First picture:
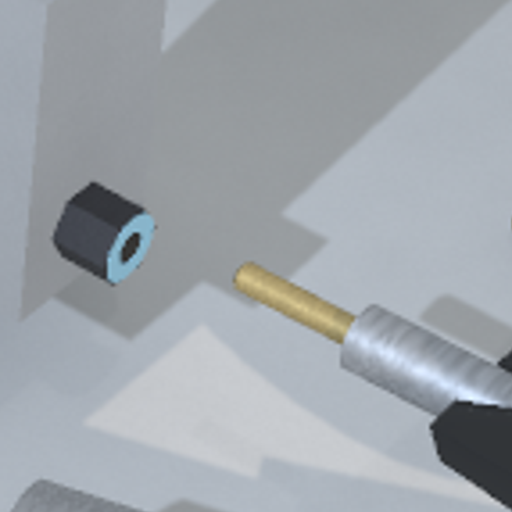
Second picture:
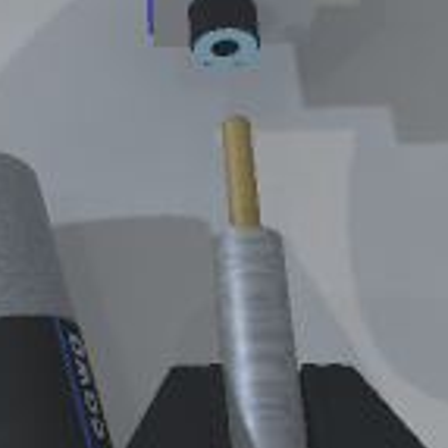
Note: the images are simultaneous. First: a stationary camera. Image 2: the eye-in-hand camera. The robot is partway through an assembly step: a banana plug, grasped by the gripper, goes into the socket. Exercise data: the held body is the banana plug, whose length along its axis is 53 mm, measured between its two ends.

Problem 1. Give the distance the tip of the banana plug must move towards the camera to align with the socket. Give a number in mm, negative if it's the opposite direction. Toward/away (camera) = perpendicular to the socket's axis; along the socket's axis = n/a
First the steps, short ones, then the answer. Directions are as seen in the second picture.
The second picture: tip at (235,121), socket at (225,48)
The first picture: tip at (240,274), socket at (130,247)
Let g be the gap along the axis, d the offset away from the second picture's camera, and s the offset to the right in the second picture
s ≈ 0.5 mm
In the second picture it looks 10.3 mm out along the axis: 0.81 g + 0.59 d = 10.3
In the first picture it looks -3.8 mm across the axis (down is positive): 0.61 d - 0.79 s = -3.8
Solving: g = 16.8 mm, d = -5.6 mm
Answer: -5.6
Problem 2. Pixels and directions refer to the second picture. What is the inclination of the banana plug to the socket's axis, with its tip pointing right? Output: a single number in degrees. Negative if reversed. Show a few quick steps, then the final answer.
Tip at (235,121)
30 mm back along its center line: (255,333)
If it were straight, that would be at (254,335)
The difference has a component of 1.7 px right
At about 8.46 px/mm, that's 1.7 / 8.46 = 0.2 mm
Its rear end leans asin(0.2 / 30) = 0° that way
Answer: 0
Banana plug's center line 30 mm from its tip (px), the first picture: (443,379)
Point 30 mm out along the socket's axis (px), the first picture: (323,354)
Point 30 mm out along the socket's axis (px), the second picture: (240,225)
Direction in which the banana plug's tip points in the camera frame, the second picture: [0.00, -0.83, 0.56]
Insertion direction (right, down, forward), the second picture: [0.01, -0.84, 0.54]
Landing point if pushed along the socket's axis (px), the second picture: (227,26)
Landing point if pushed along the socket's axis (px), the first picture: (133,215)
